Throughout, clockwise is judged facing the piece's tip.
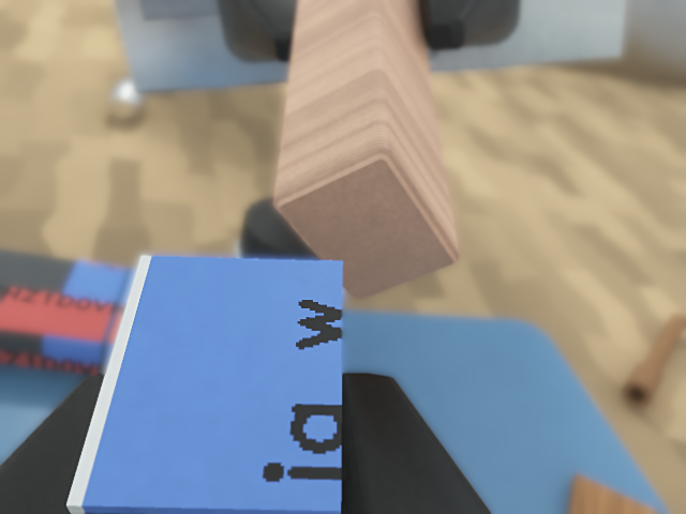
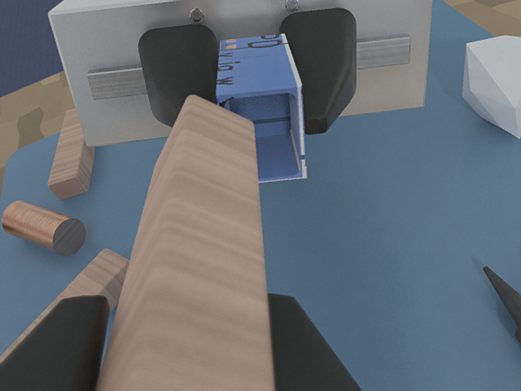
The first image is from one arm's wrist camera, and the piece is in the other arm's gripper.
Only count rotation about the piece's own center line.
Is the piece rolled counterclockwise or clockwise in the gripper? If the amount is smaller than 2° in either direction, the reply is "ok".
Counterclockwise

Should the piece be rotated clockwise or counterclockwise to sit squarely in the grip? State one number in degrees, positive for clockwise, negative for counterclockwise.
26.0
